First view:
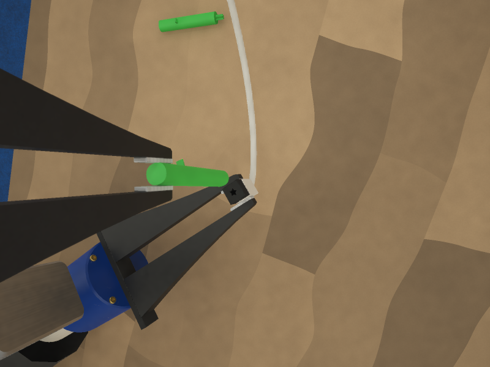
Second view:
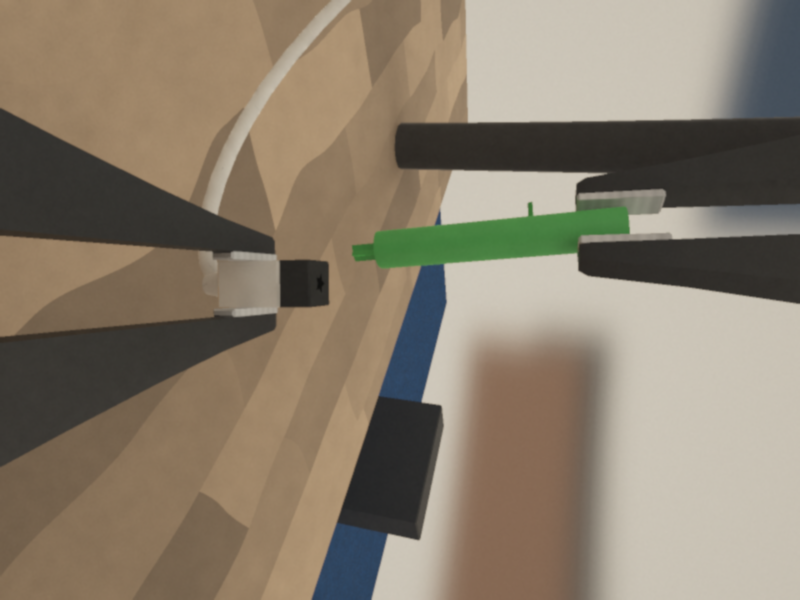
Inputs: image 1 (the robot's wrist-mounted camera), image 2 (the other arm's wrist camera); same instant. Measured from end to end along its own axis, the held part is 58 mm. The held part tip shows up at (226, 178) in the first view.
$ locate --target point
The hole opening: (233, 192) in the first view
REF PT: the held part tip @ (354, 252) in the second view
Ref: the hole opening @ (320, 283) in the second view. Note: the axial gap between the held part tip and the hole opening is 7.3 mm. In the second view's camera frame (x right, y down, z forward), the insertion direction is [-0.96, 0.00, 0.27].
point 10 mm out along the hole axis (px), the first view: (225, 193)
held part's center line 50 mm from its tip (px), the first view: (169, 174)
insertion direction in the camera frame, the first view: [0.36, -0.03, 0.93]
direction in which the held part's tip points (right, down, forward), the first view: [0.39, 0.02, 0.92]
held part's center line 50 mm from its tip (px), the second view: (581, 232)
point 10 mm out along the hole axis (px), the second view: (360, 283)
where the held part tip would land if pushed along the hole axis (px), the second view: (325, 253)
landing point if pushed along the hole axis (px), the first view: (231, 178)

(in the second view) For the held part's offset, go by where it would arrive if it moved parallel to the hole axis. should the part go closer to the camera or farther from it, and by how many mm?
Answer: closer to the camera, 3.4 mm

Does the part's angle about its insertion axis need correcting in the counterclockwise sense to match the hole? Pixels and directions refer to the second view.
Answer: Yes.
